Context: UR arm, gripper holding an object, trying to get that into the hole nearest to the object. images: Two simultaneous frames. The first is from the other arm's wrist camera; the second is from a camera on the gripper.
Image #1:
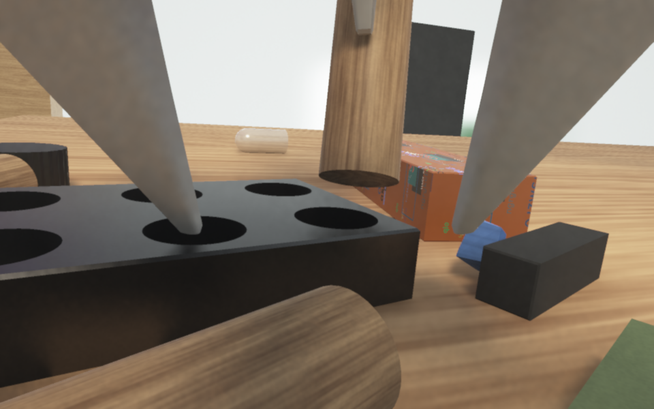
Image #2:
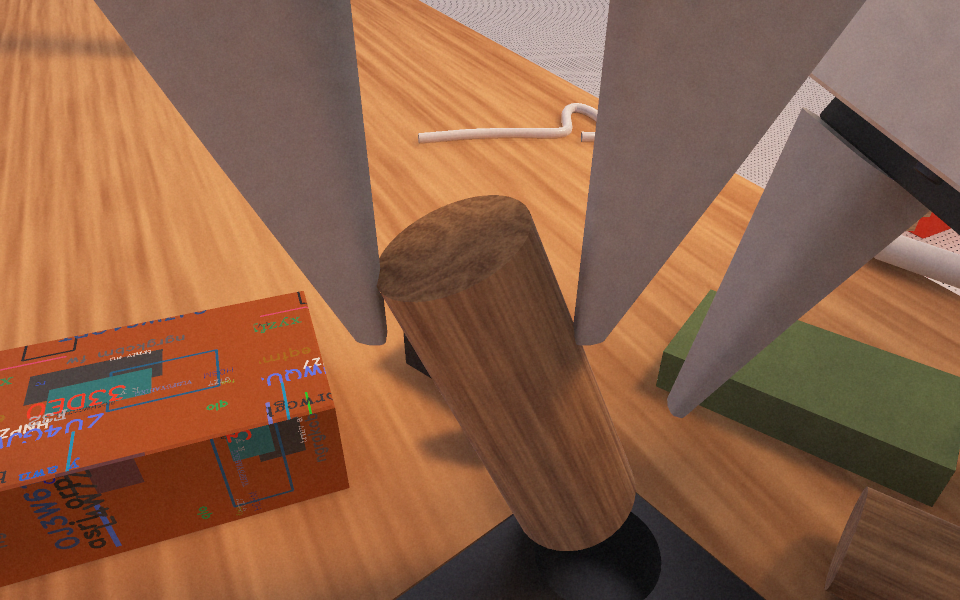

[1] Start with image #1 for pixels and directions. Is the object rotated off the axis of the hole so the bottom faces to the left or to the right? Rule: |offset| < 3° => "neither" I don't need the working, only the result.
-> neither
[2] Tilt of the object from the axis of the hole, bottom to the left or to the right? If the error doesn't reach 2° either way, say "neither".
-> neither
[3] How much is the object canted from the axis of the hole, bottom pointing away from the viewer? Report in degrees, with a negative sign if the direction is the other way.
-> -21
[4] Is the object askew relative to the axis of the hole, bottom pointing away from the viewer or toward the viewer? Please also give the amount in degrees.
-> toward, 21°
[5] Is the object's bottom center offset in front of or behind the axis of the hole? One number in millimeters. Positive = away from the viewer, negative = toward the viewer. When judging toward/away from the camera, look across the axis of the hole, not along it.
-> 4.8
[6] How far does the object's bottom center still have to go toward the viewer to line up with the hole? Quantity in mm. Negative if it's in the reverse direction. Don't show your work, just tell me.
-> 4.8
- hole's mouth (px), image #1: (336, 217)
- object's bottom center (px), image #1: (358, 179)
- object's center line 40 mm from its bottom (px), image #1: (369, 62)
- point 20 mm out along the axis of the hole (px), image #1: (341, 154)
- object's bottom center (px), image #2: (573, 493)
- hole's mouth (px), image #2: (596, 551)
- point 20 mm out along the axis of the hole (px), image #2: (607, 491)
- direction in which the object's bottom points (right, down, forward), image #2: [0.36, 0.74, 0.57]
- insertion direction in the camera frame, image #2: [0.00, 0.80, 0.60]
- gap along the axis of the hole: 11.9 mm
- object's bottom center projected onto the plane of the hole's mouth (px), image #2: (569, 527)
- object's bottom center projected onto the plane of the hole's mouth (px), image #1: (355, 215)
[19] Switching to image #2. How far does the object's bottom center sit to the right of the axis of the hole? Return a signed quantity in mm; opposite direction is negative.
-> -6.5
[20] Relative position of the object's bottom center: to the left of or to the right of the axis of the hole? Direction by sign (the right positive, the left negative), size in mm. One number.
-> -6.5
